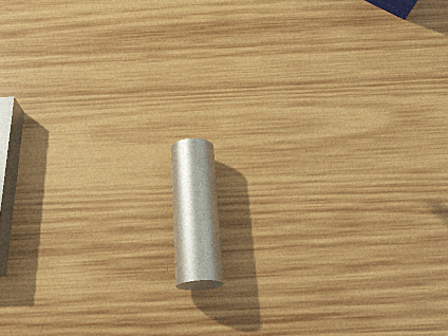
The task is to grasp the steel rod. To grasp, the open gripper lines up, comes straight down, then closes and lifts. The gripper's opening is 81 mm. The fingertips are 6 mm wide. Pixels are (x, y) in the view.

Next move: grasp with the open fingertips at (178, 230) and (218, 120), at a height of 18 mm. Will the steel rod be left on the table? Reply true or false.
true
